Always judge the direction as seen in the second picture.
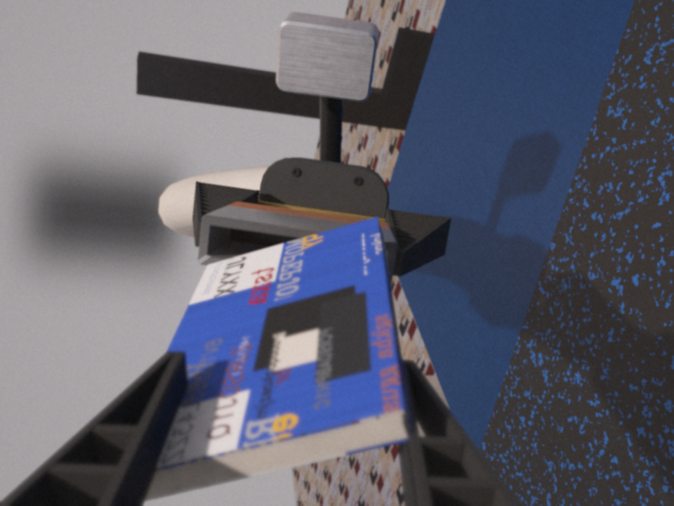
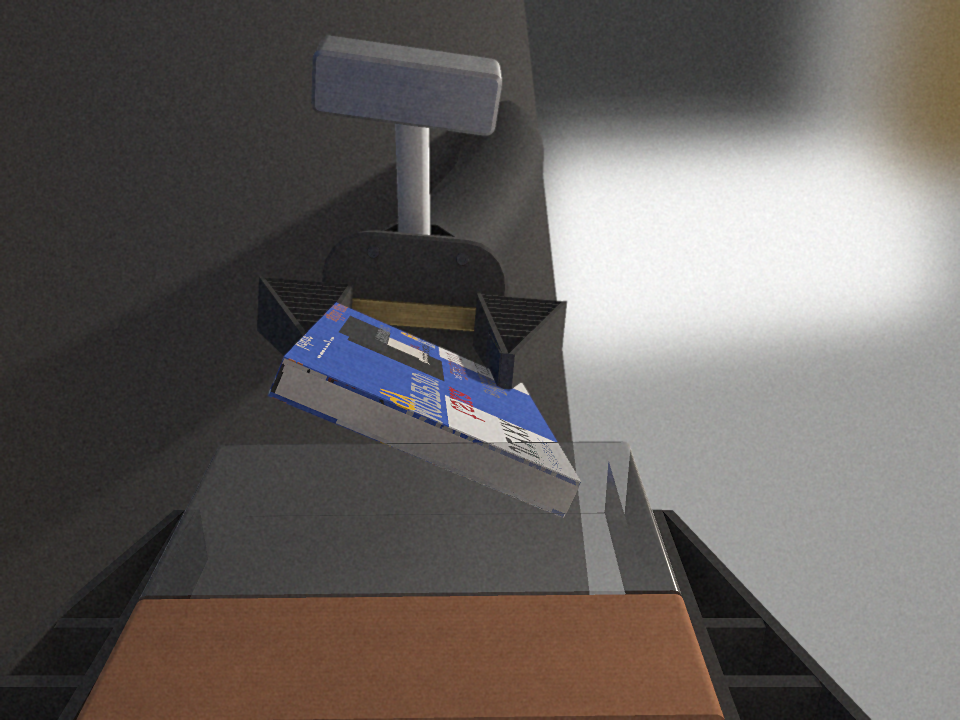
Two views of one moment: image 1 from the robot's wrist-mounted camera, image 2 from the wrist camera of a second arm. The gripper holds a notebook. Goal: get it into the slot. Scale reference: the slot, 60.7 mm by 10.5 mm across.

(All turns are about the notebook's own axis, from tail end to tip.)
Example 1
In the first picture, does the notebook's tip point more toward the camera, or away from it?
away
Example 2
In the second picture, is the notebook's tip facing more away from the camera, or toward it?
toward
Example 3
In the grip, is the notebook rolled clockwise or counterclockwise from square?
clockwise
